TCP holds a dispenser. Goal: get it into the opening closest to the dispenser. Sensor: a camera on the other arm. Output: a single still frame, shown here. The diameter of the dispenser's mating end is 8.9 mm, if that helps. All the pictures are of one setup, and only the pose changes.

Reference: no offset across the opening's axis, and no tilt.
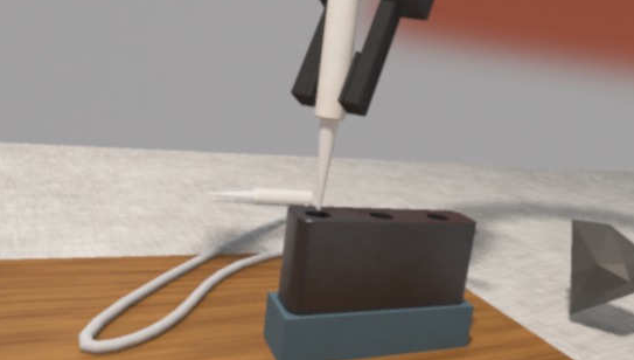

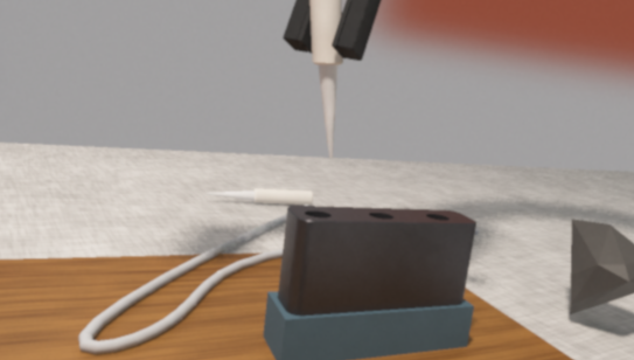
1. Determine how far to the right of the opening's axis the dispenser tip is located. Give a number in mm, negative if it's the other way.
2.7

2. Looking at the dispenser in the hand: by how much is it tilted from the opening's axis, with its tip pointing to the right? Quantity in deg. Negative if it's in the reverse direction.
9

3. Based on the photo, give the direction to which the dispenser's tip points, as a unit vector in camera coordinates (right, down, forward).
[-0.02, 0.96, 0.27]

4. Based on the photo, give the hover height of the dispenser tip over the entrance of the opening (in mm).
26.7 mm
